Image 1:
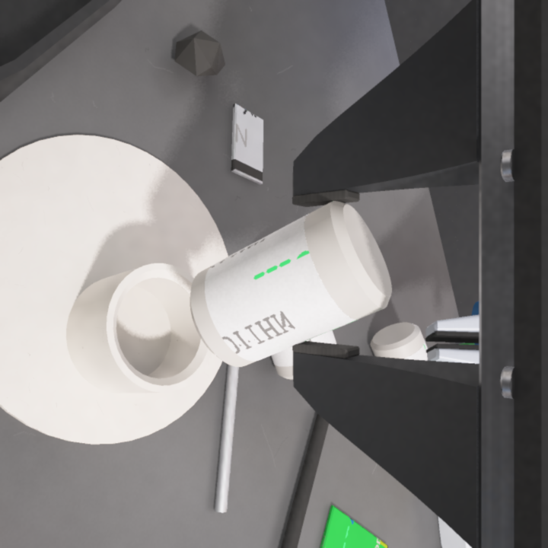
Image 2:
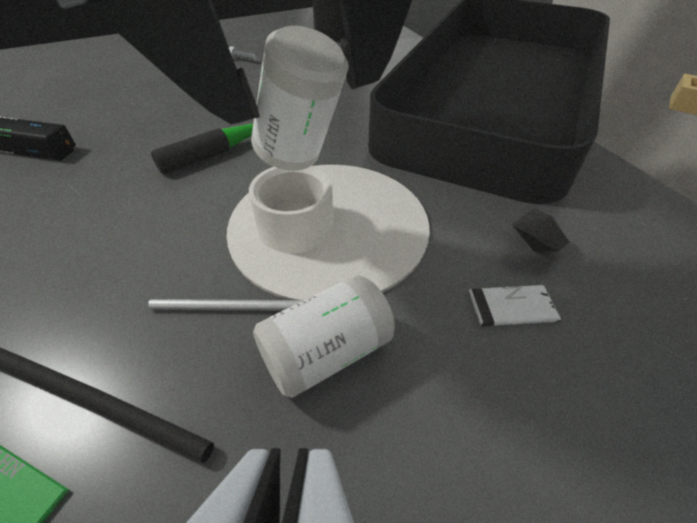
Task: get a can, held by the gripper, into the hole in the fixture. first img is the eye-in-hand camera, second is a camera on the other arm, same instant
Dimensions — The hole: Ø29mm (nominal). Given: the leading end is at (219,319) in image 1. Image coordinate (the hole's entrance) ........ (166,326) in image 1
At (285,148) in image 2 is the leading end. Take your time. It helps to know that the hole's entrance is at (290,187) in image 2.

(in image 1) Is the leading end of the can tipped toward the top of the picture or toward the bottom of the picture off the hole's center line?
down
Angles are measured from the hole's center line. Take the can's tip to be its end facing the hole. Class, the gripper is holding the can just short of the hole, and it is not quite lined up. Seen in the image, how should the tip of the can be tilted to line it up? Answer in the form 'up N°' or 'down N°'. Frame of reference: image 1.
up 13.6°
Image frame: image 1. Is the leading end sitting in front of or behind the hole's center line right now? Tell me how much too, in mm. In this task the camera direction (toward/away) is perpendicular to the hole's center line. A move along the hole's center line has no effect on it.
2.2 mm behind
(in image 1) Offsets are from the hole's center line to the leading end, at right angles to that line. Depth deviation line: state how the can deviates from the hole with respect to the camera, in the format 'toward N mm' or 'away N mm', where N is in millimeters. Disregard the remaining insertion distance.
away 2.2 mm
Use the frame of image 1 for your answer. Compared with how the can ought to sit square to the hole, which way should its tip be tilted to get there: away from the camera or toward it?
Away from the camera
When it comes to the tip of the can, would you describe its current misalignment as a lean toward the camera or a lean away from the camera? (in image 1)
Toward
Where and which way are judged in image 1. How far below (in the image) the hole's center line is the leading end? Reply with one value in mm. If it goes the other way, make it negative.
+0.6
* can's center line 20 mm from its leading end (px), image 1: (283,289)
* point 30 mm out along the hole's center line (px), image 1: (238,314)
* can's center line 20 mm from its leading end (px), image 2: (295,108)
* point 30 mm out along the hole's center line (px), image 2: (282,124)
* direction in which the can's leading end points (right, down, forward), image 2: [-0.31, 0.51, 0.81]
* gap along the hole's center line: 20.5 mm
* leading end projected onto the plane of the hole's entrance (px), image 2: (290,190)
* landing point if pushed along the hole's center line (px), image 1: (172,327)
